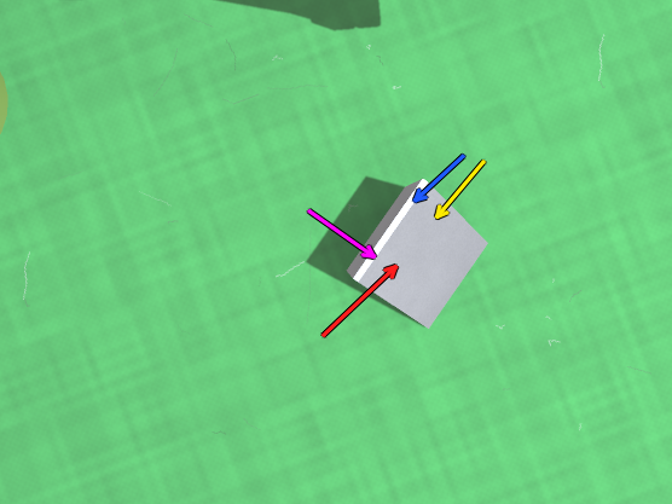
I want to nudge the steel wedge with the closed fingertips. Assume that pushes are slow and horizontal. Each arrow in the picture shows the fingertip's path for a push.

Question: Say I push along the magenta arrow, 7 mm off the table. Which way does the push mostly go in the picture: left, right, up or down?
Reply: right

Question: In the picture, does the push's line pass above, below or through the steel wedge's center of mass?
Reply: Below it

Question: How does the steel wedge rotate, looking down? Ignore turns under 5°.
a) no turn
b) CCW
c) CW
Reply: b
